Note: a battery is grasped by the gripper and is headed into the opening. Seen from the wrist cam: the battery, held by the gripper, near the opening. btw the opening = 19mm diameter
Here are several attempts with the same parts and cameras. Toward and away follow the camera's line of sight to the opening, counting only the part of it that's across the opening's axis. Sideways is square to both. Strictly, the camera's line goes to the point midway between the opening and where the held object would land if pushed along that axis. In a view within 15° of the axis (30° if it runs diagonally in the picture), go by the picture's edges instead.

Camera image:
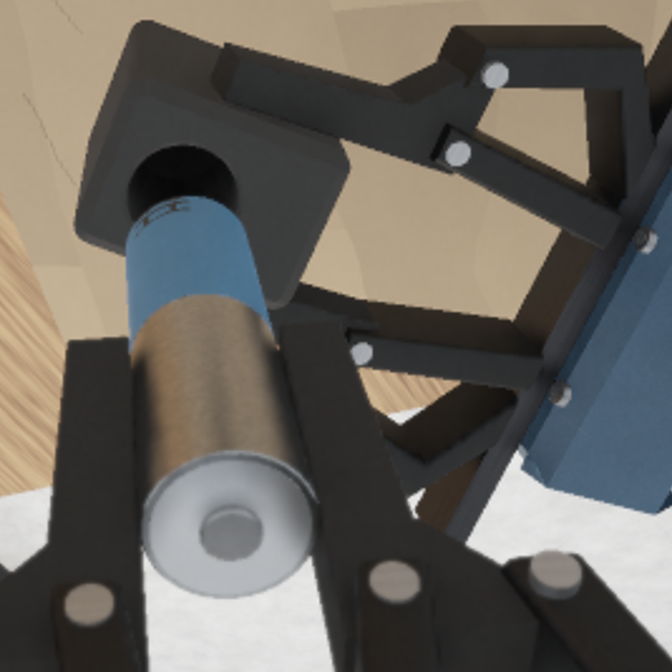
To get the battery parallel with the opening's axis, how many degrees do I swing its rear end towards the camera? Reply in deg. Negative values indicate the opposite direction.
4

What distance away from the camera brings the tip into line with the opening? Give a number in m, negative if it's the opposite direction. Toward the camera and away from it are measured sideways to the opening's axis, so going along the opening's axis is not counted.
0.002
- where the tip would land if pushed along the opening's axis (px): (183, 190)
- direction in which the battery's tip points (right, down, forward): [-0.04, -0.39, 0.92]

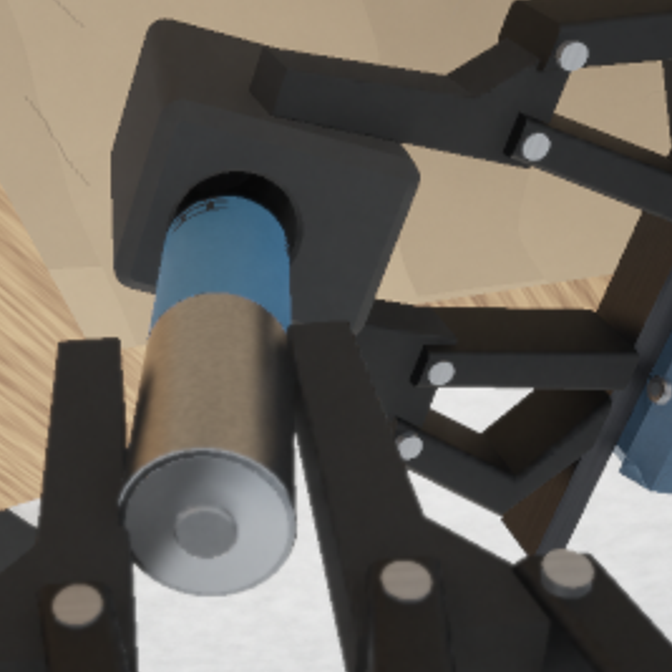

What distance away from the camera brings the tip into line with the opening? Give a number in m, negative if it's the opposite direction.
-0.001
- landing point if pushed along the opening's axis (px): (223, 242)
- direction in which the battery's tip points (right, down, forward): [0.09, -0.39, 0.92]

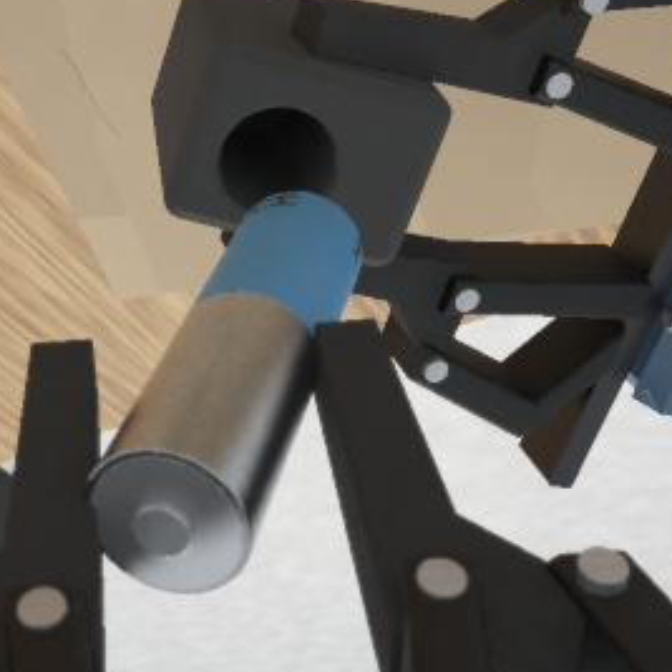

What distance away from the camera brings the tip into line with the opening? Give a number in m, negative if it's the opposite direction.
-0.004
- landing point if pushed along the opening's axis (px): (280, 190)
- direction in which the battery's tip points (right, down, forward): [0.32, -0.40, 0.86]

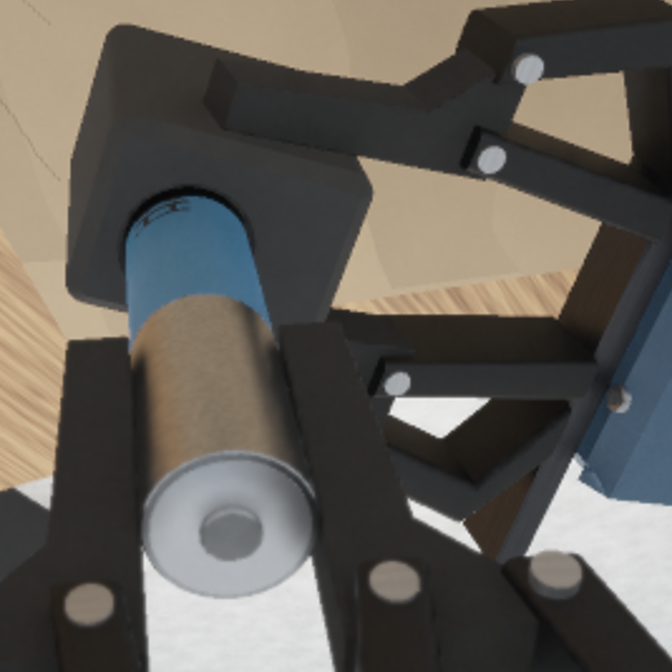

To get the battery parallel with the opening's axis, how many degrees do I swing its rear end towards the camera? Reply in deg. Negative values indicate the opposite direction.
0

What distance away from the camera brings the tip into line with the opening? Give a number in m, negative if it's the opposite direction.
0.000
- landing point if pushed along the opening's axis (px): (186, 247)
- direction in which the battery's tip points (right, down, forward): [-0.04, -0.39, 0.92]

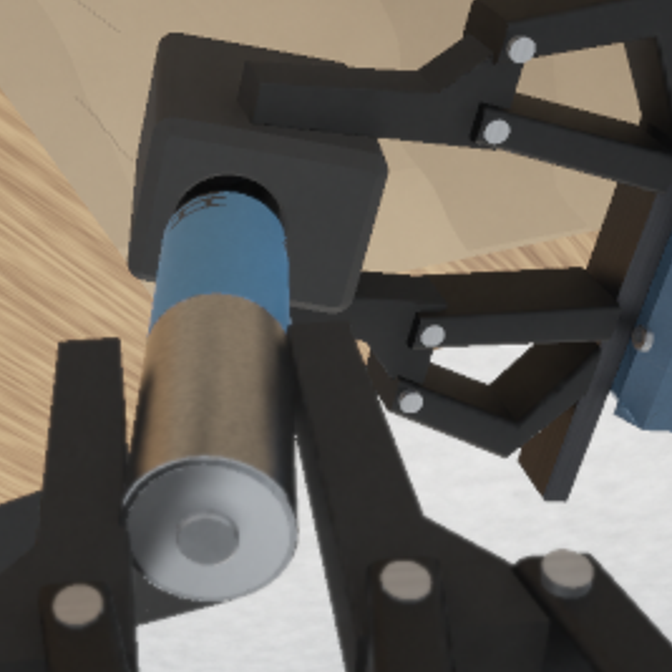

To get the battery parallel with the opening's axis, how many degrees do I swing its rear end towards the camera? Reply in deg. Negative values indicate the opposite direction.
0

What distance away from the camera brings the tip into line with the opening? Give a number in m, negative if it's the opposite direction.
0.011
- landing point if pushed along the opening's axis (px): (219, 170)
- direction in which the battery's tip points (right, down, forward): [0.08, -0.41, 0.91]

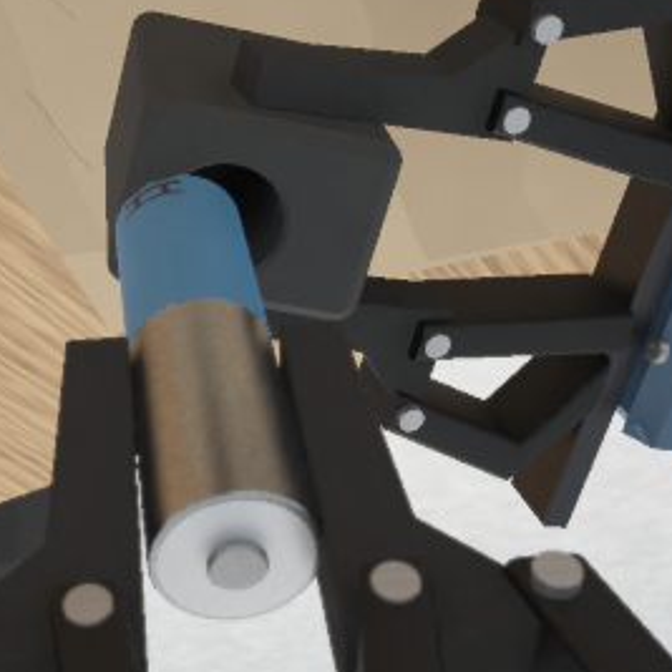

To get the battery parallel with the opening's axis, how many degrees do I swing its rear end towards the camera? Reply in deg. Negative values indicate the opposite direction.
7

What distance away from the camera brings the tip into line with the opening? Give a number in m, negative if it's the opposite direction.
0.004
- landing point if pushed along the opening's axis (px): (174, 206)
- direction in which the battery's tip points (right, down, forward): [-0.07, -0.50, 0.86]

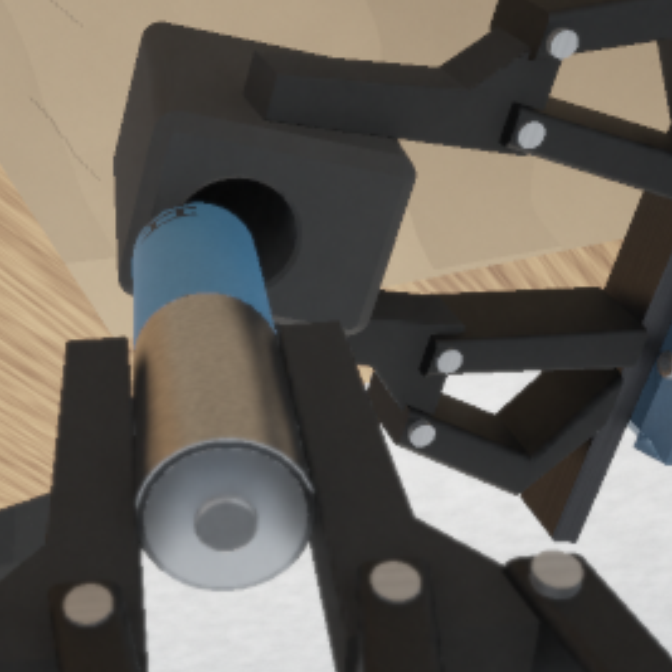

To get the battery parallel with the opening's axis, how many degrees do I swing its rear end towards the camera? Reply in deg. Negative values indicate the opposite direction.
-2
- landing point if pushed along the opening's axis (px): (191, 244)
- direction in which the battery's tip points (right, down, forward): [-0.01, -0.35, 0.93]
